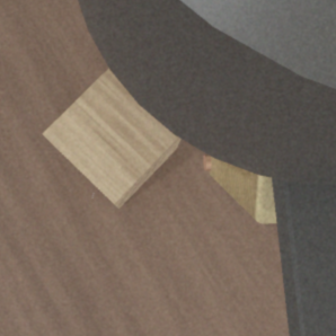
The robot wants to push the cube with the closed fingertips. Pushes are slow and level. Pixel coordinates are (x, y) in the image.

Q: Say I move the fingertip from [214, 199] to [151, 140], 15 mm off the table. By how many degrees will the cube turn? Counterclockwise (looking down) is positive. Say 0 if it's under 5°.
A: 35
